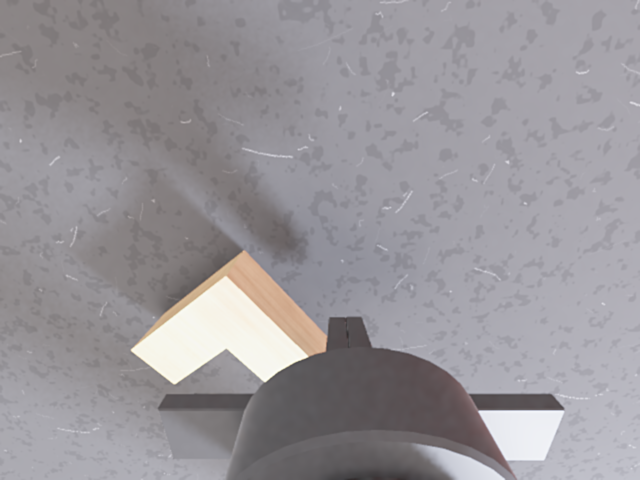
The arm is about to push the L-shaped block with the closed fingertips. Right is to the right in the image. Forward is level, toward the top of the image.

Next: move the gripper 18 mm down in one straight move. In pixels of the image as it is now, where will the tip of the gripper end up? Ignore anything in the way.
[342, 307]

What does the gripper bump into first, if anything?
Nothing
